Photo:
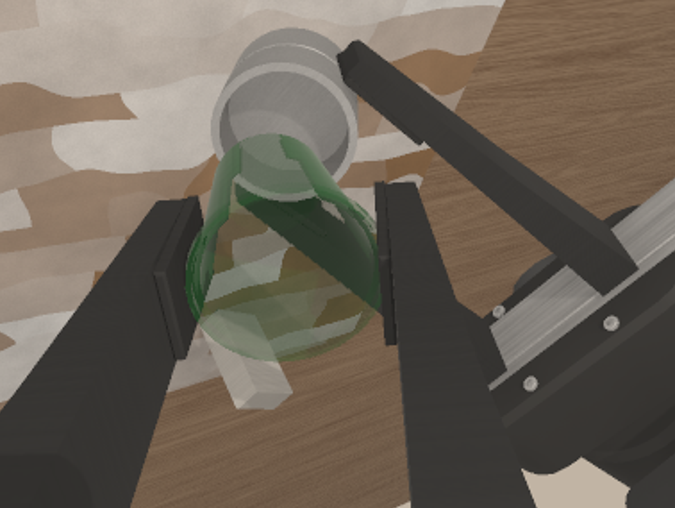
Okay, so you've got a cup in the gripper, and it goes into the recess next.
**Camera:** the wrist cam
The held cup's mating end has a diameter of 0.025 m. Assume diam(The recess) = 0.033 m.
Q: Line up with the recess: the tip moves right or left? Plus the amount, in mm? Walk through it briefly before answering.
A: Tip at (269, 185), recess at (284, 135)
Gap along the axis ≈ 26.5 mm
Pushed straight in, it lands at (280, 142)
Its miss has a component of 2.1 px left
Scale that way ≈ 3.97 px/mm
Offset = 2.1 / 3.97 = 0.5 mm
=> right, 0.5 mm
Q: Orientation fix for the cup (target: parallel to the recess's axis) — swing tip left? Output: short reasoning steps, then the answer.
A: Tip at (269, 185)
30 mm back along its center line: (284, 254)
If it were straight, that would be at (253, 253)
The difference has a component of 30.5 px right
At about 5.36 px/mm, that's 30.5 / 5.36 = 5.7 mm
Its back end leans asin(5.7 / 30) = 11° that way, so its tip points left
=> no
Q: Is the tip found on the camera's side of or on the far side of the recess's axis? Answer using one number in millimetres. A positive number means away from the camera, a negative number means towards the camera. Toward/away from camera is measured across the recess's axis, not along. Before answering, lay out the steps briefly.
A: Tip at (269, 185), recess at (284, 135)
Gap along the axis ≈ 26.5 mm
Pushed straight in, it lands at (280, 142)
Its miss has a component of 7.8 px away from the camera
Scale that way ≈ 3.67 px/mm
Offset = 7.8 / 3.67 = 2.1 mm
=> 2.1
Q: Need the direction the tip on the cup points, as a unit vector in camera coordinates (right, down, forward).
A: [-0.20, -0.48, 0.85]
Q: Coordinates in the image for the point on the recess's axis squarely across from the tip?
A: (274, 178)
